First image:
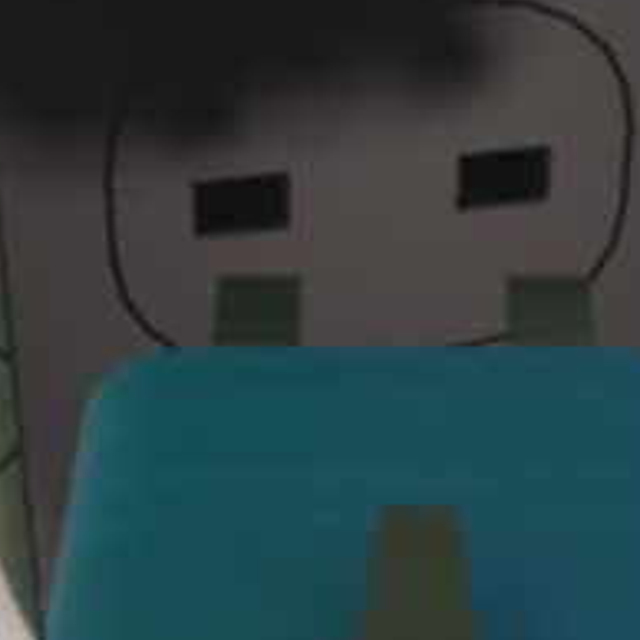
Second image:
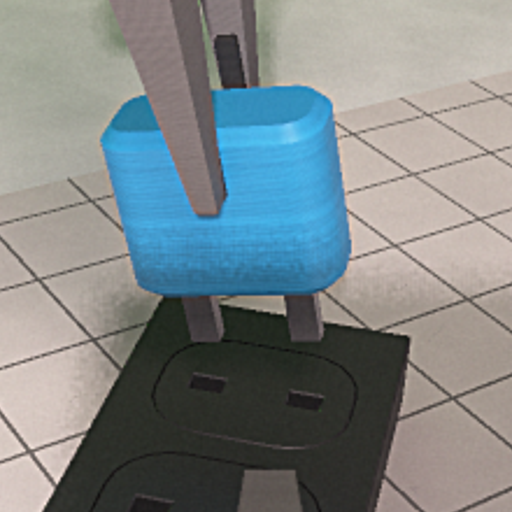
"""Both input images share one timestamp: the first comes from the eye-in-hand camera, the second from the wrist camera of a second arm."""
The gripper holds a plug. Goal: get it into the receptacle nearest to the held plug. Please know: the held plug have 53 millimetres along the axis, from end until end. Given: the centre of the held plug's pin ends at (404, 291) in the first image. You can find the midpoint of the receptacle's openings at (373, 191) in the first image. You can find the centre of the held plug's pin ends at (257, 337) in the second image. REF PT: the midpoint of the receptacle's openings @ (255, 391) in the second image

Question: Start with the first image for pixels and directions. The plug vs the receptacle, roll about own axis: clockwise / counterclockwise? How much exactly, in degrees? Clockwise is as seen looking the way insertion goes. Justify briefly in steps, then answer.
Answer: Across its tip, its midline runs from (220, 291) to (587, 291)
Matched to the receptacle, that would run from (220, 289) to (587, 294)
So it's rolled about 1° counterclockwise
Final answer: Counterclockwise, 1°
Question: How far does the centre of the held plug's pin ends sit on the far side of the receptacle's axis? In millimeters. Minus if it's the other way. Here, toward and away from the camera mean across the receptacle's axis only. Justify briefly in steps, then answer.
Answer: The first image: tip at (404, 291), receptacle at (373, 191)
The second image: tip at (257, 337), receptacle at (255, 391)
Let g be the gap along the axis, d the offset away from the first image's camera, and s the offset to the right in the first image
s ≈ -0.2 mm
In the first image it looks 8.0 mm out along the axis: 0.59 g + 0.81 d = 8.0
In the second image it looks 11.5 mm out along the axis: 0.8 g - 0.6 d + 0.03 s = 11.5
Solving: g = 14.1 mm, d = -0.4 mm
Final answer: -0.4
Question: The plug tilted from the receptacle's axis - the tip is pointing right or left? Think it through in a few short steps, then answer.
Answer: Tip at (404, 291)
20 mm back along its center line: (402, 476)
If it were straight, that would be at (459, 463)
The difference has a component of 58.3 px left
At about 14.39 px/mm, that's 58.3 / 14.39 = 4.1 mm
Its tail end leans asin(4.1 / 20) = 12° that way, so its tip points right
Final answer: Right
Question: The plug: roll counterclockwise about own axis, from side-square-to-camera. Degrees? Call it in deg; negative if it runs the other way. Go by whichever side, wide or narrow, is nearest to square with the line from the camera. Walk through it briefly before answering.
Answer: Across its tip, its midline runs from (220, 291) to (587, 291)
Square to the camera, that would run from (220, 290) to (587, 293)
So it's rolled about 1° counterclockwise
Final answer: 1
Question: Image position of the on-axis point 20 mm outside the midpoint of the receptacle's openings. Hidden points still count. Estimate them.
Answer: (422, 341)
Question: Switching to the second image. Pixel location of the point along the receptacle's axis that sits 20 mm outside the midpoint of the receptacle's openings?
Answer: (259, 315)
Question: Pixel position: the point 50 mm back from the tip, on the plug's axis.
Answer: (216, 124)
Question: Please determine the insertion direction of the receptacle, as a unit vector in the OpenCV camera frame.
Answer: [-0.05, 0.81, 0.59]
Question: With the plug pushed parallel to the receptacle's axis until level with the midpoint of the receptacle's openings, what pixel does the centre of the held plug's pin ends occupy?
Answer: (255, 390)
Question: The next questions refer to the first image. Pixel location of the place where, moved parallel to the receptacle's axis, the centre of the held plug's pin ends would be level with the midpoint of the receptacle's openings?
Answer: (371, 188)
